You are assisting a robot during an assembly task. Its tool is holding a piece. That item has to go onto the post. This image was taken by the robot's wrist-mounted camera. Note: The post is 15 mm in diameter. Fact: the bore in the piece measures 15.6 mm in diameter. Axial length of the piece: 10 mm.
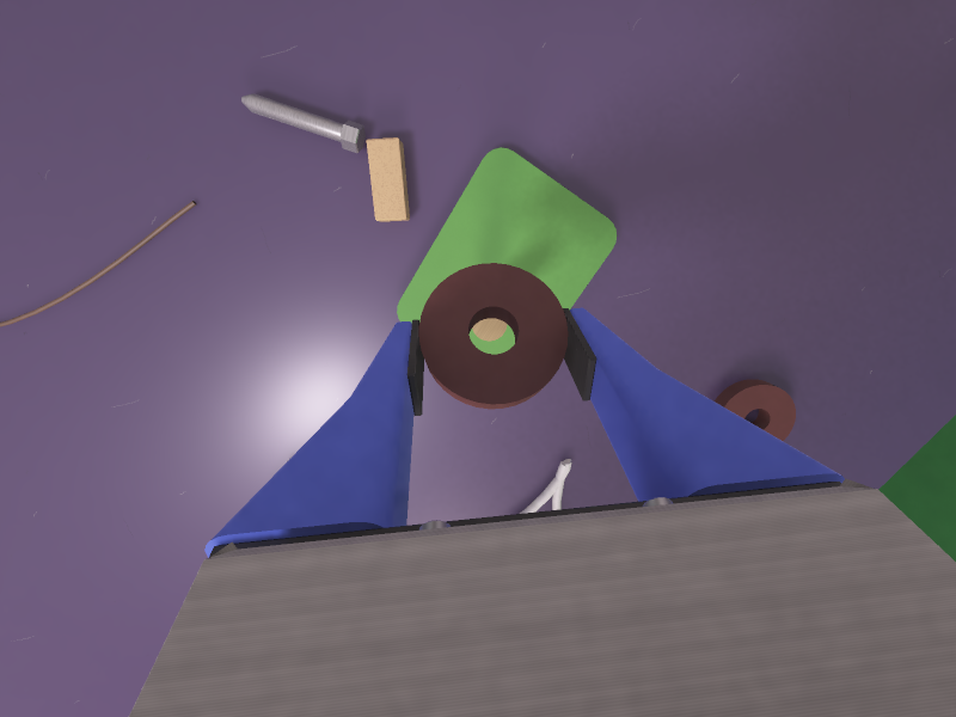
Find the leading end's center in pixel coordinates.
[491, 340]

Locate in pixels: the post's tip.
[489, 323]

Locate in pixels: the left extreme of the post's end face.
[471, 323]

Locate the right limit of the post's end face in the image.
[507, 323]

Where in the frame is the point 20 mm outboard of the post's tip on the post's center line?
[490, 334]

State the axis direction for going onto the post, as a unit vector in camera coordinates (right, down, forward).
[0.00, -0.26, 0.97]

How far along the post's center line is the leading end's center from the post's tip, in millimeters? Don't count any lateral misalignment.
Unclear when looking along the axis: roughly 28 to 46 mm. A look from the side would settle it.

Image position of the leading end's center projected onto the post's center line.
[491, 344]

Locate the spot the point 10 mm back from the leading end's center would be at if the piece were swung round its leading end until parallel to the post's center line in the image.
[492, 347]

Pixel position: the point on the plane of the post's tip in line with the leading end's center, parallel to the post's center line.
[489, 320]

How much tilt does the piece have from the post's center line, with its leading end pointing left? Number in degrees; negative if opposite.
1.6

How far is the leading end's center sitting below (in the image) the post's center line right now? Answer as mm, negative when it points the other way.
-1.6

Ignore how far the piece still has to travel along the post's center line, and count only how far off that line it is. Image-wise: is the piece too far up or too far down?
Too far up

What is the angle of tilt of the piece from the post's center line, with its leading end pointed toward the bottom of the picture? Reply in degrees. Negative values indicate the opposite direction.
31.6
